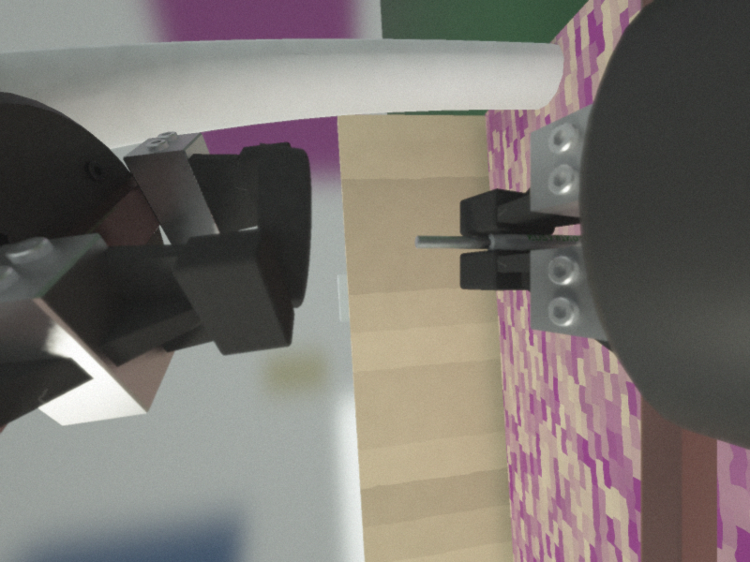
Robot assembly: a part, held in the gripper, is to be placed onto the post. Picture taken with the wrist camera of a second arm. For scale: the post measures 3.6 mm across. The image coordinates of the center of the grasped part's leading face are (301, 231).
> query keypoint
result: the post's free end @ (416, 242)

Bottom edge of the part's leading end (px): (299, 306)
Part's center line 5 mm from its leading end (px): (281, 229)
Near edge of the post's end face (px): (417, 242)
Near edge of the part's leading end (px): (311, 230)
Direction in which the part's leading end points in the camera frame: [0.95, 0.02, 0.32]
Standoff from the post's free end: 31 mm
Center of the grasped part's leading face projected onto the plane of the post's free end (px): (415, 232)
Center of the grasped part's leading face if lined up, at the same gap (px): (301, 240)
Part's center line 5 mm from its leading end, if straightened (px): (281, 230)

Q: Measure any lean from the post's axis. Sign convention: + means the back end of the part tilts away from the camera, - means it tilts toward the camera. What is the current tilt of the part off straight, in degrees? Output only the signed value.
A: -10.6

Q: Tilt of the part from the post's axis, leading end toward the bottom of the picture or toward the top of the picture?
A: Down

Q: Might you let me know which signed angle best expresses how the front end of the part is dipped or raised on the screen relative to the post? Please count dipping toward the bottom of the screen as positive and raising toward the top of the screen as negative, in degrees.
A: +2.7°
